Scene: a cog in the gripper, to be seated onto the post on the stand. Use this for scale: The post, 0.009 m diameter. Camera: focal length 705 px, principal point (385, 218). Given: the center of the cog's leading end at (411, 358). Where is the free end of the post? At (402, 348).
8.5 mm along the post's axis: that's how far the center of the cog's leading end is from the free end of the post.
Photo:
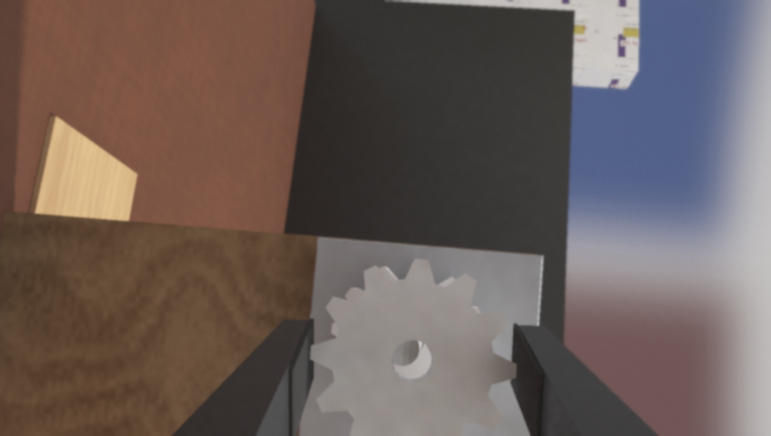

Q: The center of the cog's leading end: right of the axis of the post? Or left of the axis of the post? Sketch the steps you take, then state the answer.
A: Leading end at (411, 358), post at (402, 348)
Gap along the axis ≈ 8.5 mm
Pushed straight on, it lands at (413, 355)
Its miss has a component of 10.8 px right
Scale that way ≈ 3.83 px/mm
Offset = 10.8 / 3.83 = 2.8 mm
Final answer: Right
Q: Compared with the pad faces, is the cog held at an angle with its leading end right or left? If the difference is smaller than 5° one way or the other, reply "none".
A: none
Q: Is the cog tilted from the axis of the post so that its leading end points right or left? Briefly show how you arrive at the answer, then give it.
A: Leading end at (411, 358)
10 mm back along its center line: (412, 360)
If it were straight, that would be at (410, 362)
The difference has a component of 2.6 px right
At about 4.26 px/mm, that's 2.6 / 4.26 = 0.6 mm
Its back end leans asin(0.6 / 10) = 3° that way, so its leading end points left
Final answer: Left
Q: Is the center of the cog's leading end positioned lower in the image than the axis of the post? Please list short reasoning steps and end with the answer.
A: Leading end at (411, 358), post at (402, 348)
Gap along the axis ≈ 8.5 mm
Pushed straight on, it lands at (413, 355)
Its miss has a component of 7.2 px down in the image
Scale that way ≈ 3.89 px/mm
Offset = 7.2 / 3.89 = 1.9 mm
Final answer: Yes
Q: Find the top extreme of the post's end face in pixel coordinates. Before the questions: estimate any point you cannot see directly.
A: (402, 331)
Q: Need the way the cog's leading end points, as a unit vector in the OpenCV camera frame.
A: [0.02, 0.15, 0.99]
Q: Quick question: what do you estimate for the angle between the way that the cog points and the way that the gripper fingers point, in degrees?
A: 18°
